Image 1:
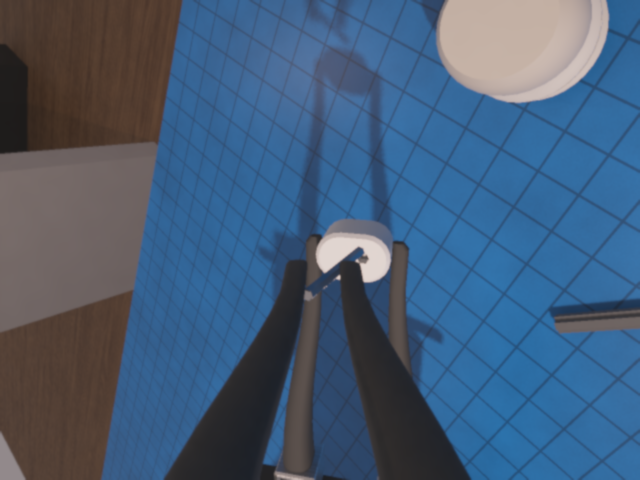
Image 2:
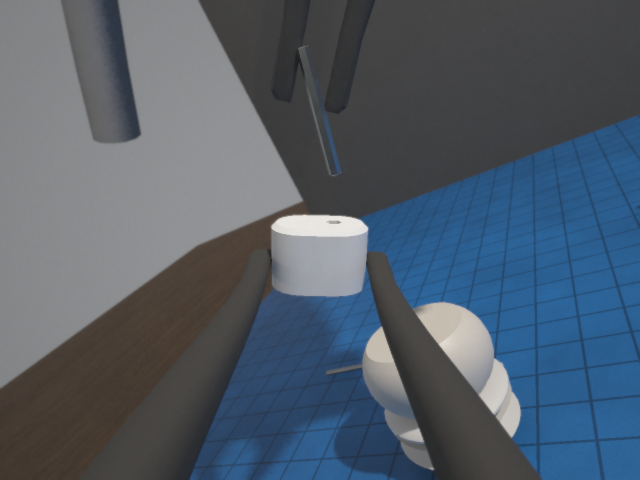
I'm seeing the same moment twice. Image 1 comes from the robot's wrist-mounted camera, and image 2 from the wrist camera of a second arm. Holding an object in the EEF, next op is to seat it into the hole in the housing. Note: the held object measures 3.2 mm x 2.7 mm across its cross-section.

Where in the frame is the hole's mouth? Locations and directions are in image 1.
(363, 258)
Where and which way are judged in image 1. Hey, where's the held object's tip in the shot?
(360, 251)
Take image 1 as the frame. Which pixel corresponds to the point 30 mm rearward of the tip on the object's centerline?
(308, 294)
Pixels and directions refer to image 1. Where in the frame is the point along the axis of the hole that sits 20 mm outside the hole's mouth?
(353, 285)
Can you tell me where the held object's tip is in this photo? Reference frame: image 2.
(335, 174)
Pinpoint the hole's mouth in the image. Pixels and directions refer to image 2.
(333, 222)
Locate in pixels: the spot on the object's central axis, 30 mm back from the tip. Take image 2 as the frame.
(303, 50)
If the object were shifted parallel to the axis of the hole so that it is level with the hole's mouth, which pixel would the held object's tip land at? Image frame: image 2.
(334, 215)
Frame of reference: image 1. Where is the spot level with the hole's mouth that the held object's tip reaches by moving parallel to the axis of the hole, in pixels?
(364, 238)
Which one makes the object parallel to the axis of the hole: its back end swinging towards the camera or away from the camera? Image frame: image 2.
Away
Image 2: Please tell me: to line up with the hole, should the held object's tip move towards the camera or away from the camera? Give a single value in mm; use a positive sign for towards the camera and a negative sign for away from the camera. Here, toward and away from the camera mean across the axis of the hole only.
6.6
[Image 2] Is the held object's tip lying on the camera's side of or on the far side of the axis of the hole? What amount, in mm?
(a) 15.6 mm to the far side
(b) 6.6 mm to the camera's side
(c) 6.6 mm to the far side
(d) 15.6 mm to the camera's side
c
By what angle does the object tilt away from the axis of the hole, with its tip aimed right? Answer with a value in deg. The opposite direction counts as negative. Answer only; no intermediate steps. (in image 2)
16
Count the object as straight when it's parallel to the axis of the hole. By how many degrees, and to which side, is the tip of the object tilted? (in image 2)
16° to the right
